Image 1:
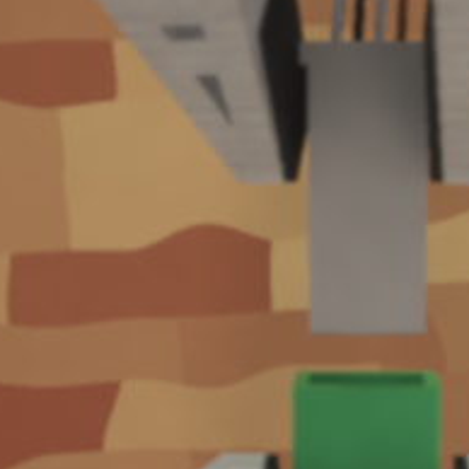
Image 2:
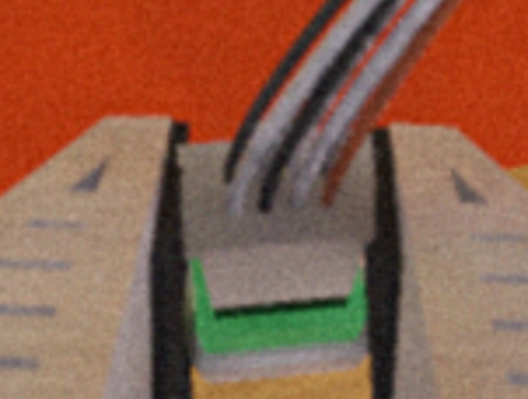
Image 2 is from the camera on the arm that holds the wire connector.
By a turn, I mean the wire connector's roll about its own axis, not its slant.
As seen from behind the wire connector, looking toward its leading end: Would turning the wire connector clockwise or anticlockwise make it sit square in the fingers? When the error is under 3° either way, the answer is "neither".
clockwise

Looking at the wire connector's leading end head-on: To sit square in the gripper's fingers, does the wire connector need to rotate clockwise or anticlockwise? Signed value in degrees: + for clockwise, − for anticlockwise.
-7

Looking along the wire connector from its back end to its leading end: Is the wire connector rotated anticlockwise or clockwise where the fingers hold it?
anticlockwise

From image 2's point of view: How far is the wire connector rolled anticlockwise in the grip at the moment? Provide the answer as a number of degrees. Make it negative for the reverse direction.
7
